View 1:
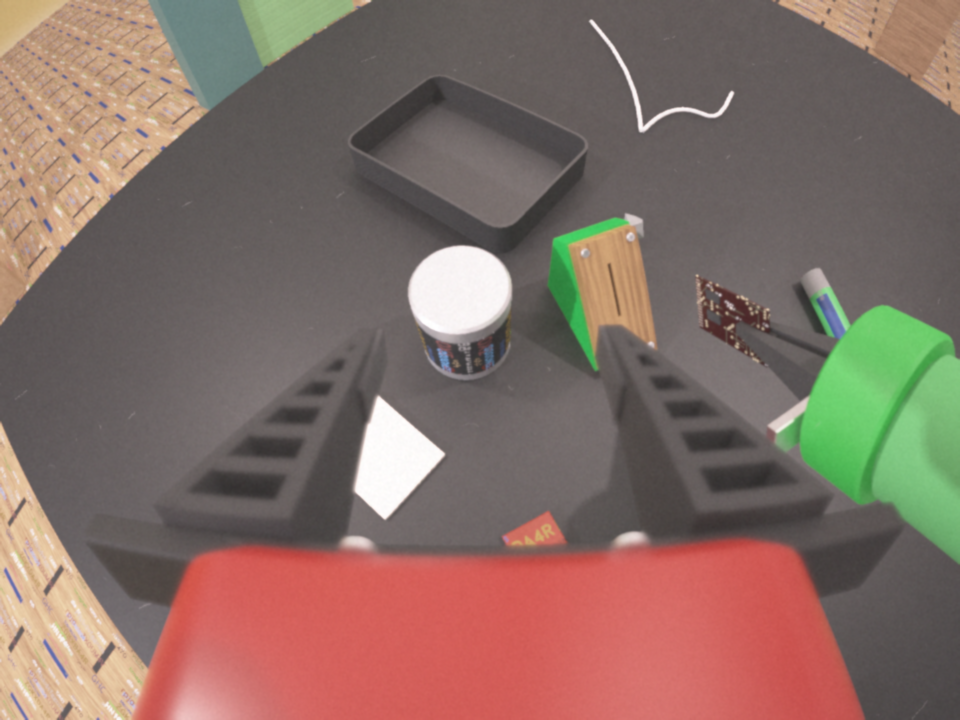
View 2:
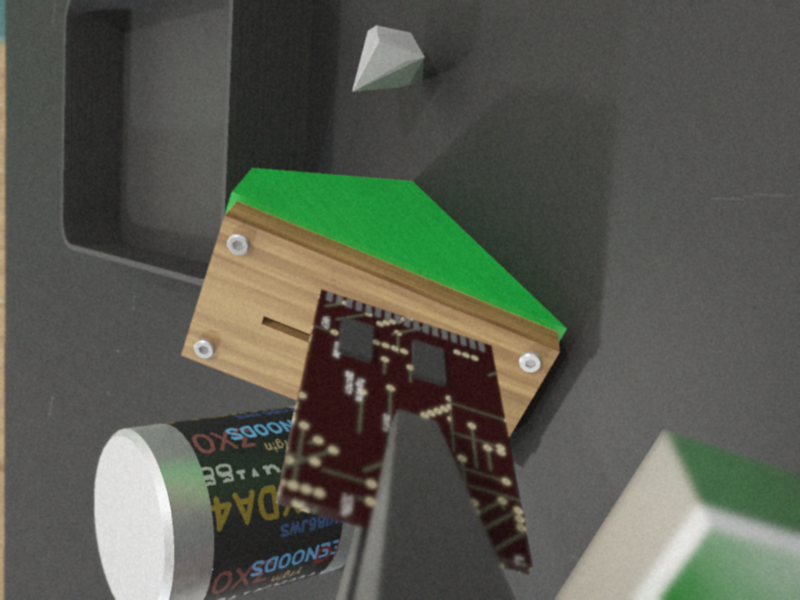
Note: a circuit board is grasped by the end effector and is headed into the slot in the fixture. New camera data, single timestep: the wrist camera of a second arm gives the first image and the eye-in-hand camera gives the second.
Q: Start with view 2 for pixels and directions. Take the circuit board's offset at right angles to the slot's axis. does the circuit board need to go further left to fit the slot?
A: yes
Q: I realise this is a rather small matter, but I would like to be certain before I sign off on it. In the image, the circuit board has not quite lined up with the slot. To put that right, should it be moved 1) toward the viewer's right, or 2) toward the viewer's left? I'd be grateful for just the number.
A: 2
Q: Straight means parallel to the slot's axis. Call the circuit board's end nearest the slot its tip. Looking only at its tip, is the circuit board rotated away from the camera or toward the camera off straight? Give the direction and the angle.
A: Away from the camera, 2°
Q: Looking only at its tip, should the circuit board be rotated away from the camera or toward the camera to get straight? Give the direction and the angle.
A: Toward the camera, 2°
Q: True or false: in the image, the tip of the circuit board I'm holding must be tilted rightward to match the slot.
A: True
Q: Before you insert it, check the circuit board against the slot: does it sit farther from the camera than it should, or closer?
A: Closer
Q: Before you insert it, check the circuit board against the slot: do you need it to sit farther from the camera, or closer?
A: Farther
